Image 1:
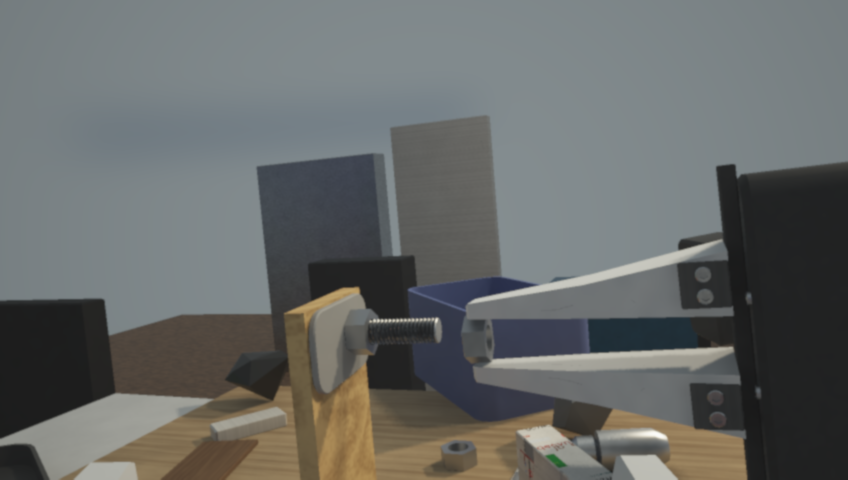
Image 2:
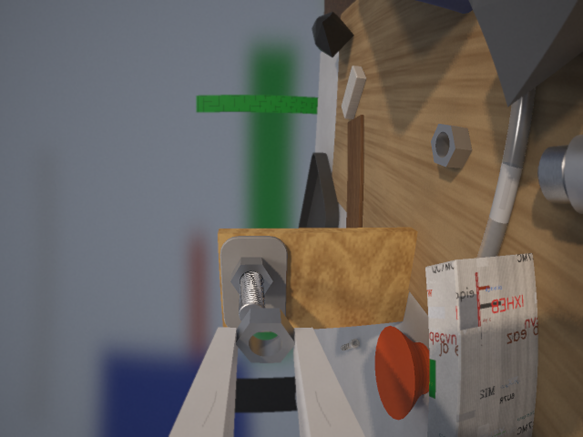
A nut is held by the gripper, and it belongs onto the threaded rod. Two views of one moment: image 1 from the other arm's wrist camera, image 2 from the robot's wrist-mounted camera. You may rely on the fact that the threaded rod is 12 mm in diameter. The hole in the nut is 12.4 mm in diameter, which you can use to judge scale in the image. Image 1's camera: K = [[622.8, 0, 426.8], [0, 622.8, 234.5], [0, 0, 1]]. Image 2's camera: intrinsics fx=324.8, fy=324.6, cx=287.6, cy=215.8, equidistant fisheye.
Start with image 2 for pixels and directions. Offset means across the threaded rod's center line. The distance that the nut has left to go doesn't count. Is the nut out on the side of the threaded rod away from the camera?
No
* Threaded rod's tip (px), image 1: (438, 330)
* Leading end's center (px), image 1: (467, 339)
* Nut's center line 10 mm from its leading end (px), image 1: (488, 338)
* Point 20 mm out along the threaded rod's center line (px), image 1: (481, 329)
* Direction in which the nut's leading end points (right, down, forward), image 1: [-0.95, 0.10, 0.29]
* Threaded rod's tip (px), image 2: (252, 315)
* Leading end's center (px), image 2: (265, 328)
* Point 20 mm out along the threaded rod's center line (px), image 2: (252, 343)
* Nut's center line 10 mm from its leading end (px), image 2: (265, 343)
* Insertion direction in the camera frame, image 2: [-0.11, -0.26, 0.96]
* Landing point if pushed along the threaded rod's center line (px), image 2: (264, 311)
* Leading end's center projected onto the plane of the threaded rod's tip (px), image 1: (440, 340)
